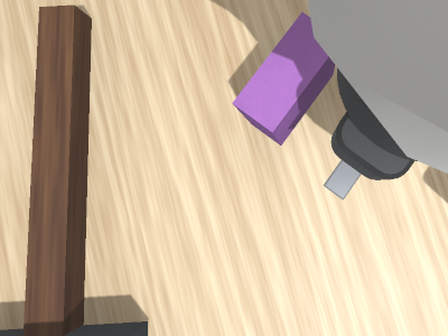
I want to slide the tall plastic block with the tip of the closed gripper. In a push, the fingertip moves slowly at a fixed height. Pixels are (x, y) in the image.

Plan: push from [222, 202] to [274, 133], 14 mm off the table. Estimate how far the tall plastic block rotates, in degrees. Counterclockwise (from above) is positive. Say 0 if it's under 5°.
0
